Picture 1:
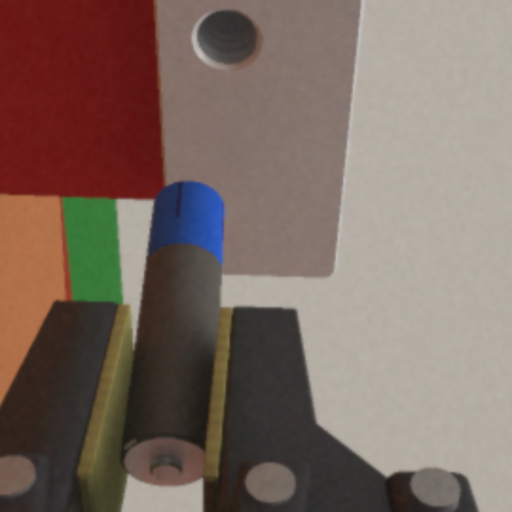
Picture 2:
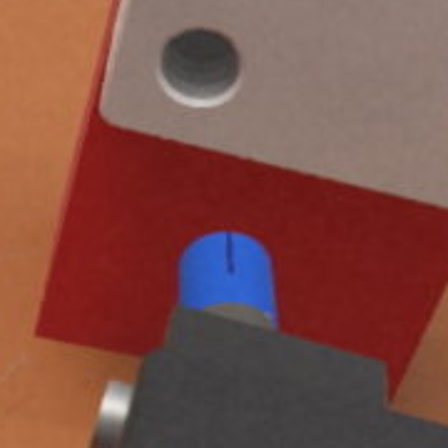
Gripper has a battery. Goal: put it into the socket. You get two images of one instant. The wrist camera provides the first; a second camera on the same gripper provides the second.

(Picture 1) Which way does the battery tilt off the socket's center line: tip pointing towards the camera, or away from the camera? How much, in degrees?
1° towards
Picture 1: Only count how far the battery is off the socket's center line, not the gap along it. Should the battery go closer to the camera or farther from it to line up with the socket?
Closer
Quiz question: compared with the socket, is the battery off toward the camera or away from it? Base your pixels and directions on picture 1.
Away from it
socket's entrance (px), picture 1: (227, 40)
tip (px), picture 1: (189, 206)
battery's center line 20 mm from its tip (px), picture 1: (180, 305)
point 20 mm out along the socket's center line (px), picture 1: (219, 101)
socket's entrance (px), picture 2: (200, 67)
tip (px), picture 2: (225, 268)
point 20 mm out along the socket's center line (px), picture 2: (197, 140)
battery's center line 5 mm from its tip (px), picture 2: (226, 294)
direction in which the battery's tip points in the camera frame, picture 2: [-0.15, -0.55, 0.82]
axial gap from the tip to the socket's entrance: 41.6 mm
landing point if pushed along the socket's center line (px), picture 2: (226, 95)
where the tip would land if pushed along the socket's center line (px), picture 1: (209, 61)
